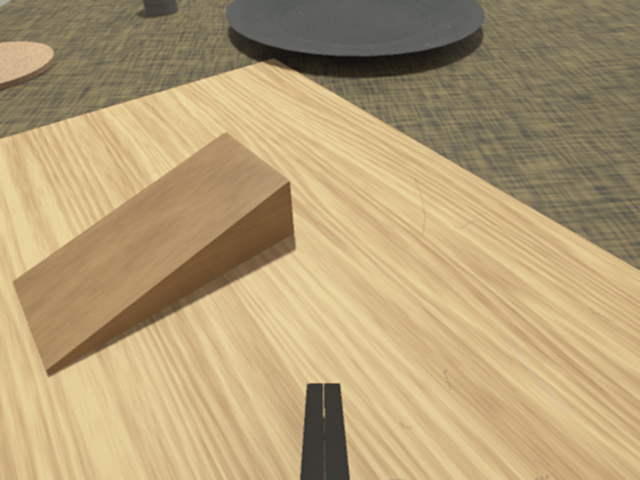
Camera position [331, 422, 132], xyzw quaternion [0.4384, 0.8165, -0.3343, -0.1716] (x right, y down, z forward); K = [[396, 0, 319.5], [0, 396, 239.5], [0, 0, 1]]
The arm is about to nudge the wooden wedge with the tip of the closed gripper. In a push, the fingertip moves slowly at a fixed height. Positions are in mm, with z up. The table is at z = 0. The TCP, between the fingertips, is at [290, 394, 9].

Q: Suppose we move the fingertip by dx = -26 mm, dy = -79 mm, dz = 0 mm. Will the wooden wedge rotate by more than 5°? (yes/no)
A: no
